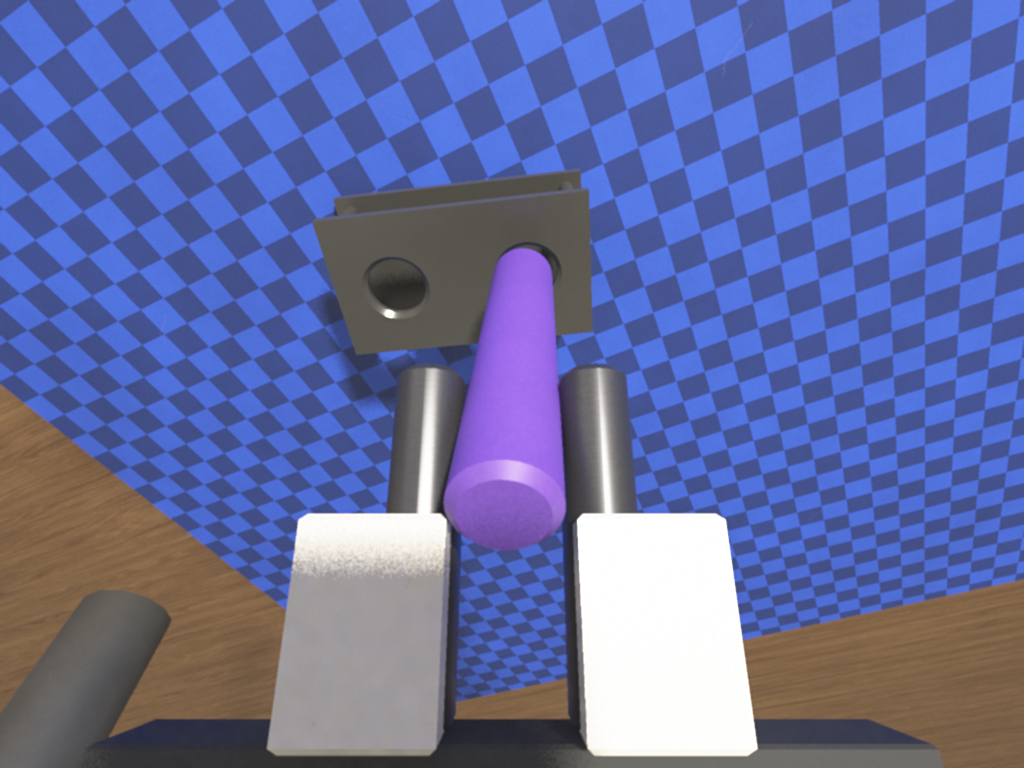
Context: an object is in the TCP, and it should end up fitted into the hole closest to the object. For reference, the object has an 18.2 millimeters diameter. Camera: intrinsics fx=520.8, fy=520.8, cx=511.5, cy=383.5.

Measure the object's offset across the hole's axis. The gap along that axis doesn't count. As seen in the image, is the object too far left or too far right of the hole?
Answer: Too far left
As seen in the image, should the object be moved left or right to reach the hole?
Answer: Right
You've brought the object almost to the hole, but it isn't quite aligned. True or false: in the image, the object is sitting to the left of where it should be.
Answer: True
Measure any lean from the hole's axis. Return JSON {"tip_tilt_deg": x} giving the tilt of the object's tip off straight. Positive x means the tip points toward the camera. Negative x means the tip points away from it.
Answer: {"tip_tilt_deg": -4}
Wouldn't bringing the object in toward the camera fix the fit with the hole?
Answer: No
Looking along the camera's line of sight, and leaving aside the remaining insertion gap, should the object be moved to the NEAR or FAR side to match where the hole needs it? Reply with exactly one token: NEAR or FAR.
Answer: FAR
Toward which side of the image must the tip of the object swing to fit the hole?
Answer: Left
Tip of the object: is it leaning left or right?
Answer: Right.
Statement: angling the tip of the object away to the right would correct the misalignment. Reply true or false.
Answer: false
